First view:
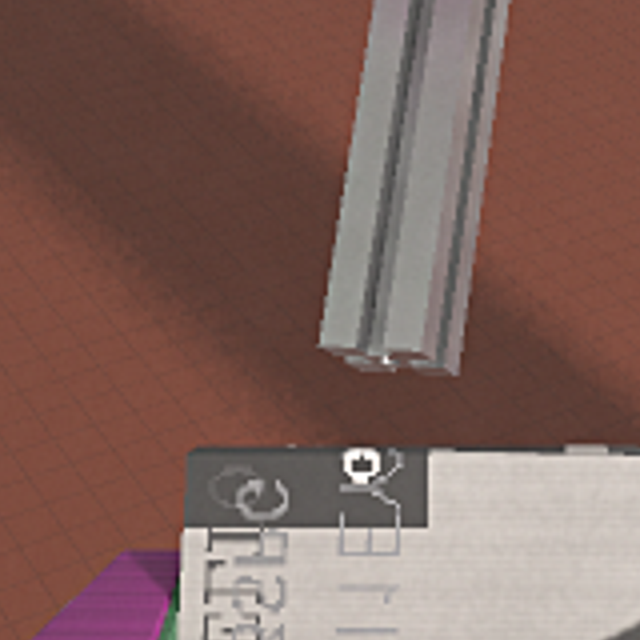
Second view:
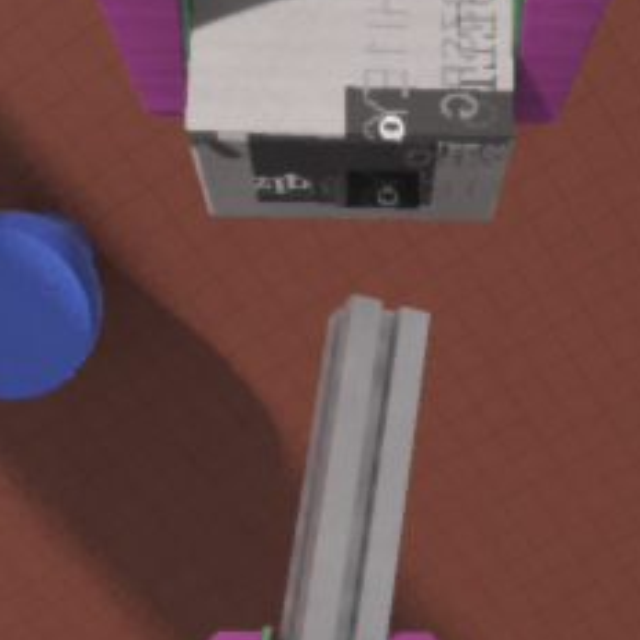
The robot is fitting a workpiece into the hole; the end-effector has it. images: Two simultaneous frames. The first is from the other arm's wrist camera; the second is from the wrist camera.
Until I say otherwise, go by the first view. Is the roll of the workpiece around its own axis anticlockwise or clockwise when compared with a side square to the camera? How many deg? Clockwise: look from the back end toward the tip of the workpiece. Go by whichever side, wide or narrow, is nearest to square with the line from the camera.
clockwise, 23 degrees

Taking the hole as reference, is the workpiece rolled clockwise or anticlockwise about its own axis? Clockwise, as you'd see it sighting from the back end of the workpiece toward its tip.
clockwise

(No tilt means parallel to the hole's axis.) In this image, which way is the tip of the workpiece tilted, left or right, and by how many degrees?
Left, 7 degrees

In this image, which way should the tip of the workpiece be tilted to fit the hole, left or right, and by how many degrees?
Right, 7 degrees

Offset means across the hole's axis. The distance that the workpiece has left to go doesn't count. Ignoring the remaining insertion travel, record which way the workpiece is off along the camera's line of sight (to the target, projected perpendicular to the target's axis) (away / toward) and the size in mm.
Away, 12 mm

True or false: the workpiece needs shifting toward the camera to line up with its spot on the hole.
True
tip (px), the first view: [389, 361]
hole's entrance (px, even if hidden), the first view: [385, 467]
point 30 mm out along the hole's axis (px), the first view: [391, 131]
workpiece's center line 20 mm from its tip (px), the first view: [419, 158]
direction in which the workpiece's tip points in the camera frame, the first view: [-0.13, 0.95, -0.27]
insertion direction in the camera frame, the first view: [0.00, 0.96, -0.27]
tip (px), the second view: [378, 314]
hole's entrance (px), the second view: [378, 189]
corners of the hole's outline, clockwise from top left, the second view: [334, 169], [423, 171], [419, 208], [335, 207]
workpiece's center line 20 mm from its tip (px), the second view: [356, 468]
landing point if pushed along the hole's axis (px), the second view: [379, 230]
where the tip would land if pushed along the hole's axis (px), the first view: [386, 485]
